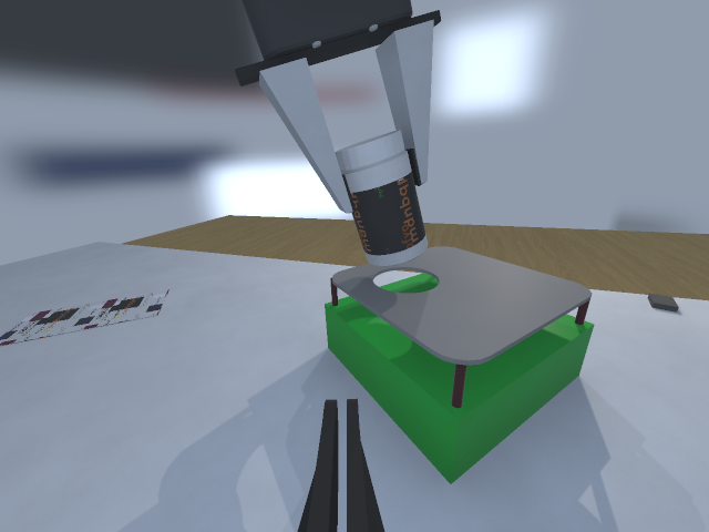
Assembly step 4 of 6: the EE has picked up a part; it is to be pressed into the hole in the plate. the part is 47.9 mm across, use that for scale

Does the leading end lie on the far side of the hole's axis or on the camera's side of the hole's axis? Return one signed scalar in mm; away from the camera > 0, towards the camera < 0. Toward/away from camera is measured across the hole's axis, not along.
9.4
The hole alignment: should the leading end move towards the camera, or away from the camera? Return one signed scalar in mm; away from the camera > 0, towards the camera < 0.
-9.4
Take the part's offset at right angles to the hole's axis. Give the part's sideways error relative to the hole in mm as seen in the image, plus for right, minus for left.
-6.6 mm
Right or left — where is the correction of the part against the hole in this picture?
Right
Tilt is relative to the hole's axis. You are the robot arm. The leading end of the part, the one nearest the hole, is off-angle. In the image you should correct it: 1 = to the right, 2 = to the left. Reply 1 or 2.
2
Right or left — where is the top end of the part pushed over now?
It is pushed over to the left.
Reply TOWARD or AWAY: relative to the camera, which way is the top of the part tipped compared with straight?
TOWARD
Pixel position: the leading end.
(397, 252)
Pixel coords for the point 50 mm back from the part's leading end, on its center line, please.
(380, 190)
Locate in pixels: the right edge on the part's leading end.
(425, 246)
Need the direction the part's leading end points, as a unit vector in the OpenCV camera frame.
[0.30, 0.86, 0.41]
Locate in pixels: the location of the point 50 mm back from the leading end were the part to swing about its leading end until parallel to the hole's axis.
(398, 186)
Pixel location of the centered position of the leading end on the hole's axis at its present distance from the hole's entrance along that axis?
(406, 256)
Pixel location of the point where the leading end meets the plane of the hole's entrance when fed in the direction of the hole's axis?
(396, 273)
